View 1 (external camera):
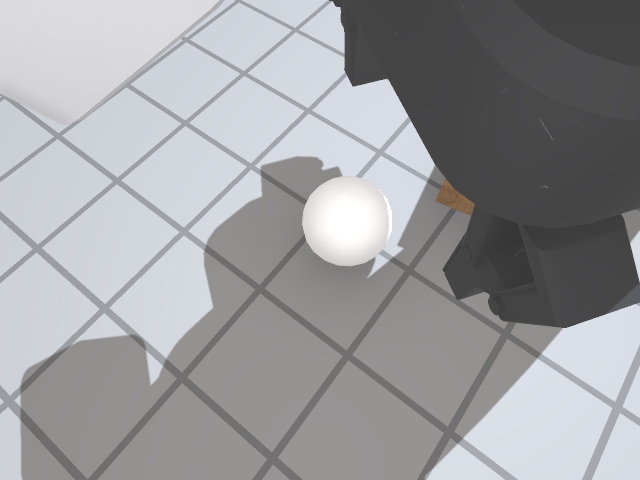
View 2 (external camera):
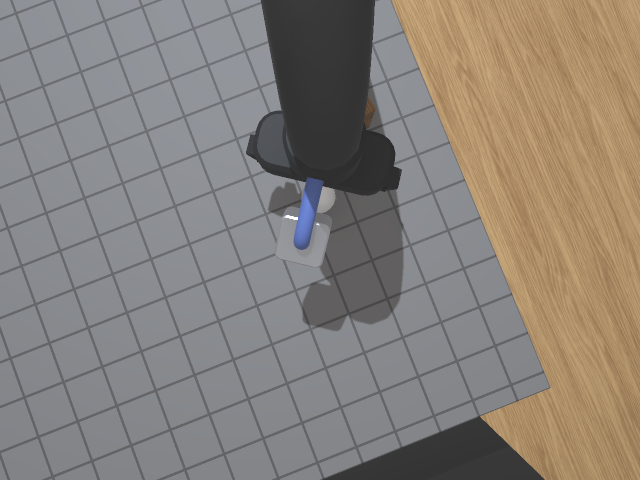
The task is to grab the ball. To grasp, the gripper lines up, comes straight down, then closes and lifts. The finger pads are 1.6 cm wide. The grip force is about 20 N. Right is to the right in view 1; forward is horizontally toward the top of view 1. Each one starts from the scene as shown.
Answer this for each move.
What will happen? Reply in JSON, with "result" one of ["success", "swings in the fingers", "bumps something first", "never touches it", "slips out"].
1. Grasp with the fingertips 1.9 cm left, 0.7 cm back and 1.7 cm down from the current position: {"result": "slips out"}
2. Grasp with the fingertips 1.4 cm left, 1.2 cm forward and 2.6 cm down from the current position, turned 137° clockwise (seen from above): {"result": "slips out"}
